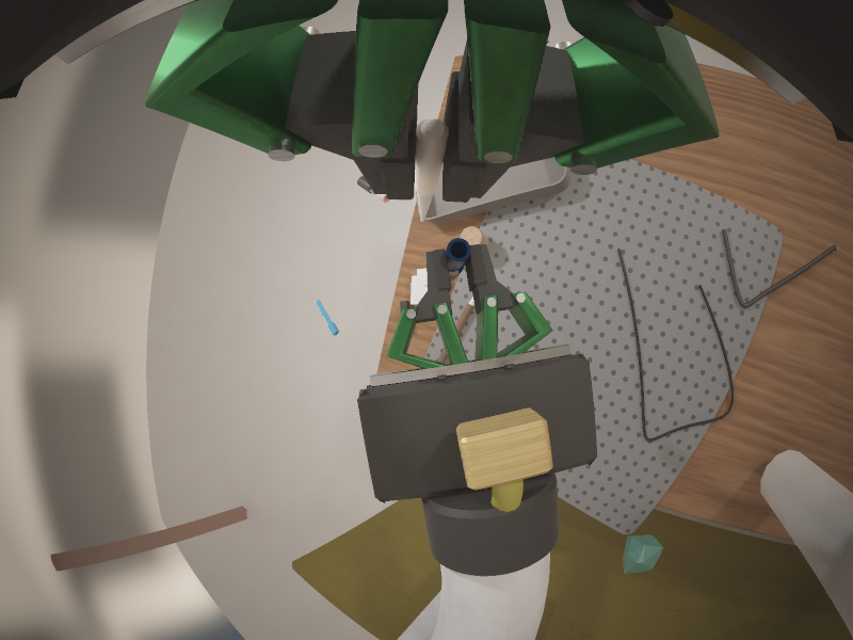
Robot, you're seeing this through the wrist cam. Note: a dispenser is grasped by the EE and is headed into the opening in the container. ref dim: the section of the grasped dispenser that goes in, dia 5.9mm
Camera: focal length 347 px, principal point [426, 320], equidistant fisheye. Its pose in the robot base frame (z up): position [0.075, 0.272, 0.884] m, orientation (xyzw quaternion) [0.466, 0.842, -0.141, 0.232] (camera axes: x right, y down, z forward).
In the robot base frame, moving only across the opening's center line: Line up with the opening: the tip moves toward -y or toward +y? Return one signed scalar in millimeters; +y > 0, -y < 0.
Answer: 16.3

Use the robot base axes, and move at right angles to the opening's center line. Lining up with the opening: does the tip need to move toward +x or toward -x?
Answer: -x

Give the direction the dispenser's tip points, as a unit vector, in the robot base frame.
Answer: [0.26, -0.49, -0.83]

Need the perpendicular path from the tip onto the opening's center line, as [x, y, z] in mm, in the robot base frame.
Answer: [-1.4, 16.3, -9.3]

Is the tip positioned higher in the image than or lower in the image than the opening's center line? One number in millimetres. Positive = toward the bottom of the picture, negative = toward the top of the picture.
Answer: -7.6

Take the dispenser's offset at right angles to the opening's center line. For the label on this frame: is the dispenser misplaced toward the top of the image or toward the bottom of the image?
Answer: Top
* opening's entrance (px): [458, 249]
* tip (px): [422, 220]
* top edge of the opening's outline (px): [458, 241]
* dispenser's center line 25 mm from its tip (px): [424, 202]
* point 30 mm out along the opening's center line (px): [465, 236]
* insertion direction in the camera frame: [0.00, -0.02, 1.00]
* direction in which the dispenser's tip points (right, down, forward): [-0.04, -0.02, 1.00]

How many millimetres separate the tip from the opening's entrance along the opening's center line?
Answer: Unclear when looking along the axis: about 14 to 32 mm. A look from the side would help.
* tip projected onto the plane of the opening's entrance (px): [422, 234]
